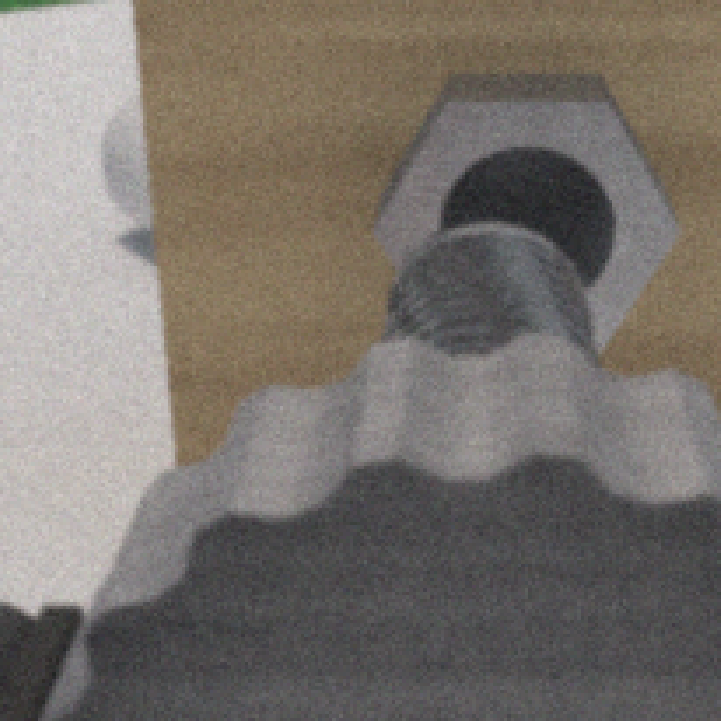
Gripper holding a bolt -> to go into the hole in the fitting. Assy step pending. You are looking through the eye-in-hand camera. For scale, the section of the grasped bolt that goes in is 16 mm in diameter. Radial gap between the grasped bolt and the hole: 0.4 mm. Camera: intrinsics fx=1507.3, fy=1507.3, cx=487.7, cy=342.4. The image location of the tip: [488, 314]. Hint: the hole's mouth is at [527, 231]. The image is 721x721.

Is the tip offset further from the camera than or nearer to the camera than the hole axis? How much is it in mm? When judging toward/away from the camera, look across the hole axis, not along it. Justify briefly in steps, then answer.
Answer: Tip at [488, 314], hole at [527, 231]
Gap along the axis ≈ 28.3 mm
Pushed straight in, it lands at [488, 197]
Its miss has a component of 36.0 px nearer to the camera
Scale that way ≈ 10.03 px/mm
Offset = 36.0 / 10.03 = 3.6 mm
Answer: 3.6 mm nearer
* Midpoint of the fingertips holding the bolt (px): [488, 658]
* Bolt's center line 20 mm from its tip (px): [488, 434]
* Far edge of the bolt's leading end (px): [491, 398]
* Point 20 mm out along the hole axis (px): [532, 313]
